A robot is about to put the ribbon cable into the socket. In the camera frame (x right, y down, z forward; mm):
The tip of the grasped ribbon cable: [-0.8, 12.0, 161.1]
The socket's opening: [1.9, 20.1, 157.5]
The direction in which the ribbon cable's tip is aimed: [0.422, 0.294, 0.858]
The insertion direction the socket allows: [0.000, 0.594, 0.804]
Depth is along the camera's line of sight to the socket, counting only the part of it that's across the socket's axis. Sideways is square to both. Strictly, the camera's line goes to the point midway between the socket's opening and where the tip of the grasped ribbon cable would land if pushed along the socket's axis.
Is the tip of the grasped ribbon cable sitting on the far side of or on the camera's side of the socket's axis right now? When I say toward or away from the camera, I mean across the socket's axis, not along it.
Far side

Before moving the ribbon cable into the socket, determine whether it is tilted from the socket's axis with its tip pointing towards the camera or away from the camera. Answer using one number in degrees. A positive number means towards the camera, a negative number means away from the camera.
-17.7

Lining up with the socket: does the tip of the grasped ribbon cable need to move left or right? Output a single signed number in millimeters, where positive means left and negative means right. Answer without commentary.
-3

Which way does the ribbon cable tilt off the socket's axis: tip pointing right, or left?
Right
